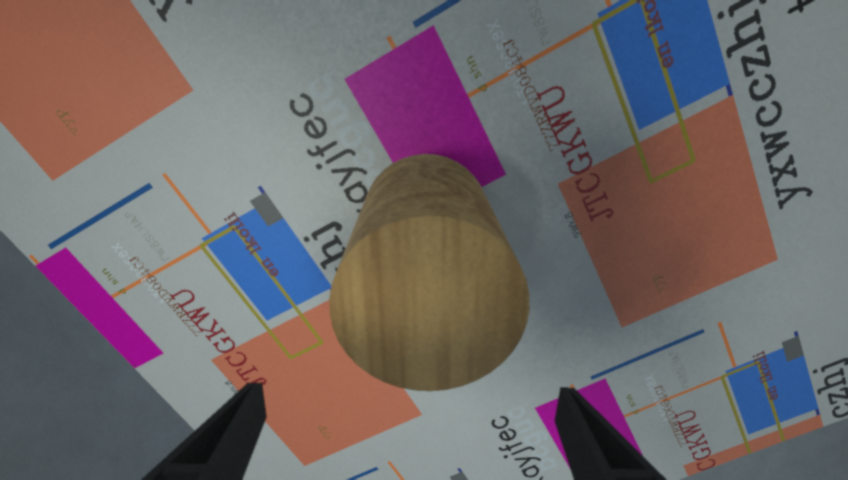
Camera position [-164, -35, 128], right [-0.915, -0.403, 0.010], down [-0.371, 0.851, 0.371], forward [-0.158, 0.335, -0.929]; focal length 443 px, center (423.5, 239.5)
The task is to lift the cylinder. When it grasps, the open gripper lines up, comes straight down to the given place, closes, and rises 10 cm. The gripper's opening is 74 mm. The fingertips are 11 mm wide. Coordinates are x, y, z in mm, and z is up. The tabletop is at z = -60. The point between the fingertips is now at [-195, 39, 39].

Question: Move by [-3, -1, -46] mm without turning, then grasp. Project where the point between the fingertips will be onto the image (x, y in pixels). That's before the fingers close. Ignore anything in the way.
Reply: [421, 310]

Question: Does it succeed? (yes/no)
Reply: yes

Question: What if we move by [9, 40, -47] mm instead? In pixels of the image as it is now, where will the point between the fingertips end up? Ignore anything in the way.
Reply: [351, 383]

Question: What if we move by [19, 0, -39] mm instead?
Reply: [360, 299]
